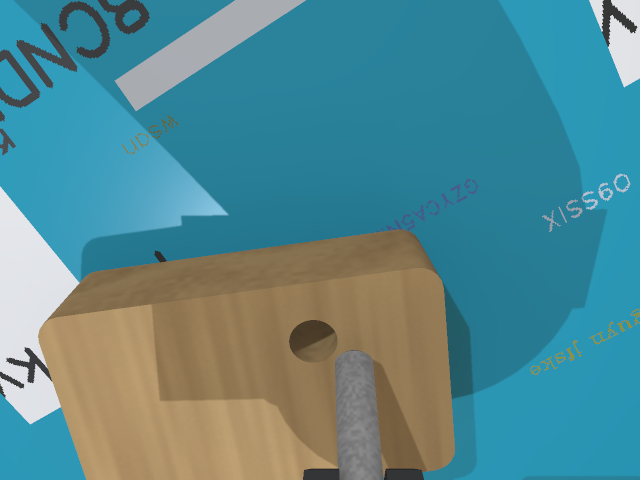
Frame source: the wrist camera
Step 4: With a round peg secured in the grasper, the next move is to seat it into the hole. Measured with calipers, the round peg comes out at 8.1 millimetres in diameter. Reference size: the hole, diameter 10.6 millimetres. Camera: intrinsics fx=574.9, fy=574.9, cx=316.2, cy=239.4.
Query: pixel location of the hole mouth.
[313, 341]

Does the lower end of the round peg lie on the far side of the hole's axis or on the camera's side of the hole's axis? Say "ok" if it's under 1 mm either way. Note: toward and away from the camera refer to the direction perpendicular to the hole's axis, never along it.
far side

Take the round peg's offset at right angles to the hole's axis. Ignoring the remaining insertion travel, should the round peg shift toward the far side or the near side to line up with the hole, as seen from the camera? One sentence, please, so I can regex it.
It should shift toward the near side.

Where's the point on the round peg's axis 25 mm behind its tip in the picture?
[360, 471]

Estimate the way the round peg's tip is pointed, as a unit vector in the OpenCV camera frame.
[0.00, -0.65, 0.76]

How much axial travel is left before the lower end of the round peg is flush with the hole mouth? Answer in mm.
4 mm

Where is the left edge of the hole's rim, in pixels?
[289, 343]

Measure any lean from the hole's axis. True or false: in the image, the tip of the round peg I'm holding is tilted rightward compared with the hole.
True

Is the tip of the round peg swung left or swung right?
It's swung right.

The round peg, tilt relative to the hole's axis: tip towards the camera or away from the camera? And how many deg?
towards, 21 degrees

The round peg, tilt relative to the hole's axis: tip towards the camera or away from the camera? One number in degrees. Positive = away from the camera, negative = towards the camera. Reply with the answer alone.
-21

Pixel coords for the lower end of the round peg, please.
[353, 359]

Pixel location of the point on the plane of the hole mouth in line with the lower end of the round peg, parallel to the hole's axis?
[351, 349]

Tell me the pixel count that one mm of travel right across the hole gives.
4.6
